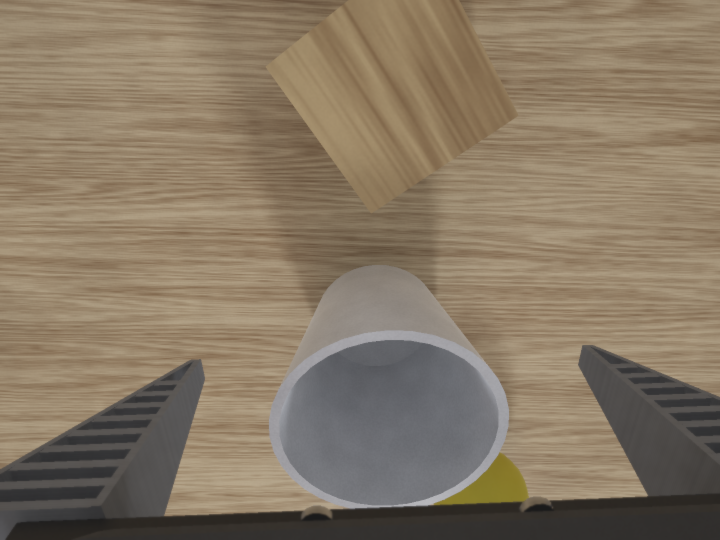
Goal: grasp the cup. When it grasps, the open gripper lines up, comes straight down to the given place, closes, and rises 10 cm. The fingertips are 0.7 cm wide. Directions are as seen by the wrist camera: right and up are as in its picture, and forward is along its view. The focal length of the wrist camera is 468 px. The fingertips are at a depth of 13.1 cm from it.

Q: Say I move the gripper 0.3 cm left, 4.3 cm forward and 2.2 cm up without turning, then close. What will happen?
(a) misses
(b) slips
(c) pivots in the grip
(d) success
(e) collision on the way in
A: b

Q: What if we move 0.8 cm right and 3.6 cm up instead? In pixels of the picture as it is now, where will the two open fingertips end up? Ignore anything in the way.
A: (230, 239) and (607, 227)

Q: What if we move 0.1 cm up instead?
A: (202, 367) and (579, 353)

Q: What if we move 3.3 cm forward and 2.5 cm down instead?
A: (234, 419) and (536, 408)

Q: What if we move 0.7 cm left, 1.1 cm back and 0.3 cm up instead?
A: (162, 365) and (575, 350)

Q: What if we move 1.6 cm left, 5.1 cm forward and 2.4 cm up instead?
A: (205, 278) and (476, 268)

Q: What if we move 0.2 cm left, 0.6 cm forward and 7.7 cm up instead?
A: (202, 99) and (563, 89)

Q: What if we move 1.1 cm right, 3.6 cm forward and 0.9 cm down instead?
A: (268, 373) and (564, 362)

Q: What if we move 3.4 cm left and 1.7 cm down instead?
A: (82, 428) and (461, 414)
